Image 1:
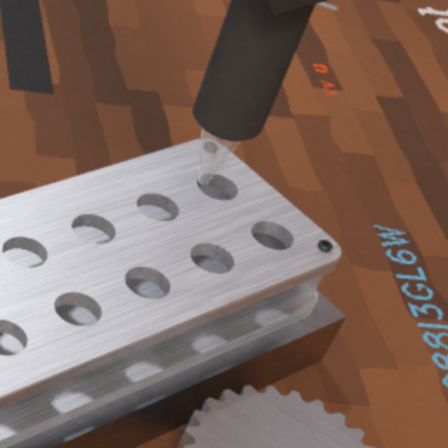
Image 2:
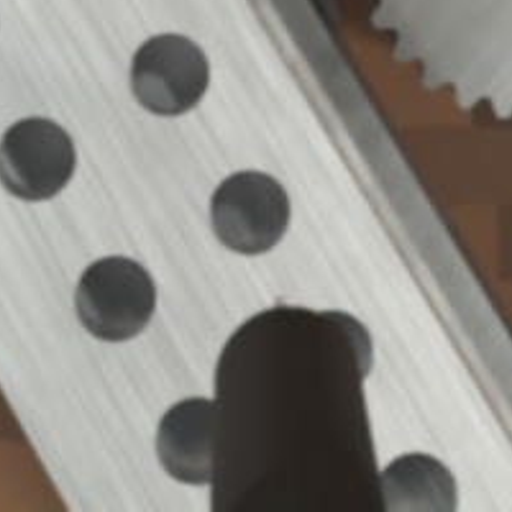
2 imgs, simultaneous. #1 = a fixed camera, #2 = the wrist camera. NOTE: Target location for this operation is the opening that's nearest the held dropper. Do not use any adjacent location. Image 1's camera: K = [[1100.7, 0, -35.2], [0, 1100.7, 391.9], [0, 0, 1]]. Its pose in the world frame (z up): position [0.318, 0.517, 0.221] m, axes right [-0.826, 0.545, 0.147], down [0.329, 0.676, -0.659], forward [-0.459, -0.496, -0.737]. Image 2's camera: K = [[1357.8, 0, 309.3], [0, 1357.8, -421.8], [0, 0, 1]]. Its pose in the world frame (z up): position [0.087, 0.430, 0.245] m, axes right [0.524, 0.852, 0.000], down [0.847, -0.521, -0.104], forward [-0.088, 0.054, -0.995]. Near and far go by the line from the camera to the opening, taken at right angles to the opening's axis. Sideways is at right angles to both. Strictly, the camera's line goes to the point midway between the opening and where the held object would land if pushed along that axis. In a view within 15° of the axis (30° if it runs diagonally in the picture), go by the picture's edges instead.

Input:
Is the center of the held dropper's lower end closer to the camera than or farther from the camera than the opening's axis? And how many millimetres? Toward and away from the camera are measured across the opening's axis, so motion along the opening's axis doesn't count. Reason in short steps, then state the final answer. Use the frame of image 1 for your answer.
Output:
Image 1: tip at (202, 182), opening at (147, 282)
Image 2: tip at (281, 305), opening at (249, 212)
Let g be the gap along the axis, d the offset away from image 1's camera, and s the offset to the right in image 1
s ≈ 3.9 mm
In image 1 it looks 25.3 mm out along the axis: 0.77 g + 0.64 d - 0.01 s = 25.3
In image 2 it looks 5.0 mm across the axis (right is positive): -0.97 d + 0.26 s = 5.0
Solving: g = 36.3 mm, d = -4.1 mm
Final answer: closer, 4.1 mm
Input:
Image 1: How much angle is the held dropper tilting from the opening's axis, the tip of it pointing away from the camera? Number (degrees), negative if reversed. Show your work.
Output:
If it were straight, the held dropper would be seen about 56° from end-on
It's seen about 53° from end-on
Its rear end leans 56 - 53 = 3° closer to the camera, so its tip points farther from the camera
Final answer: 3
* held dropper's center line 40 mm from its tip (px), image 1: (263, 27)
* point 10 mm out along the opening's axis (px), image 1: (158, 252)
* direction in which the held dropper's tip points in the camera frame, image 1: [-0.13, 0.62, 0.77]
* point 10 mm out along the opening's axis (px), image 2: (246, 238)
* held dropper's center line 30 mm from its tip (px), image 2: (292, 444)
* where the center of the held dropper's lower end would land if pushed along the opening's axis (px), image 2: (286, 197)
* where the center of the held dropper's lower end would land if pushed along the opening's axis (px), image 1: (158, 297)
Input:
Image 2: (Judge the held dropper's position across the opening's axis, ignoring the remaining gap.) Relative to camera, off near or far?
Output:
Near
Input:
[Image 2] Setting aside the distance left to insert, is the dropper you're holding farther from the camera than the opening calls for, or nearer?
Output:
Nearer
